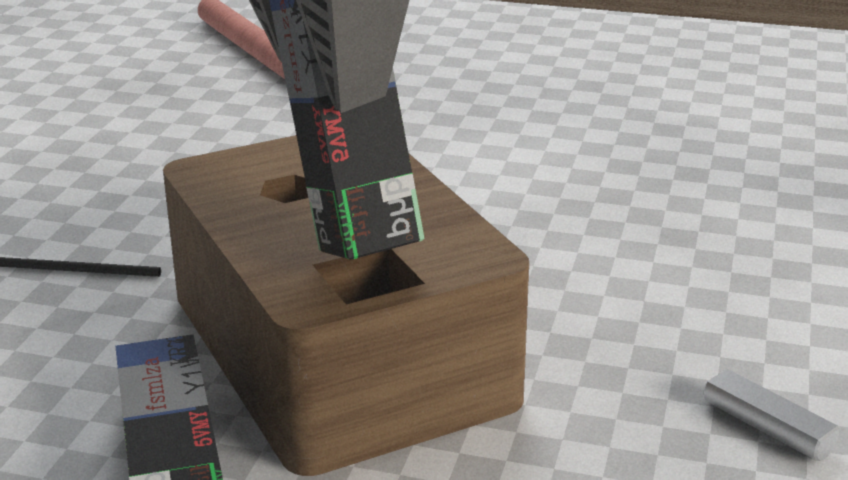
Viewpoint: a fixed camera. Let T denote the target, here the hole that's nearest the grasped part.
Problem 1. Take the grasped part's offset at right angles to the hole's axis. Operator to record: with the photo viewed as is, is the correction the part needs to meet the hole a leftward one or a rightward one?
Leftward
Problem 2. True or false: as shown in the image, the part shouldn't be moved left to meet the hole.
False
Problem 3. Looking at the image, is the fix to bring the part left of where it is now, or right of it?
The fix is to bring it left.
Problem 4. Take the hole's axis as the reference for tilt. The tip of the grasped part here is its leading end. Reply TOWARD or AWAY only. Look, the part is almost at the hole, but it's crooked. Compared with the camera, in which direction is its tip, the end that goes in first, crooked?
TOWARD
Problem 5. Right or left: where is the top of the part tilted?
left
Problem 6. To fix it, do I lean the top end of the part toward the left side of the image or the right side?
Right side
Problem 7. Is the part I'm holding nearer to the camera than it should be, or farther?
It's farther than it should be.
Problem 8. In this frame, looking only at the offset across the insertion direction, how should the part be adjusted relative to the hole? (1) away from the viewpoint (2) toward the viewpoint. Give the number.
2
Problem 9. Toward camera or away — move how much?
2.8 mm toward the camera.
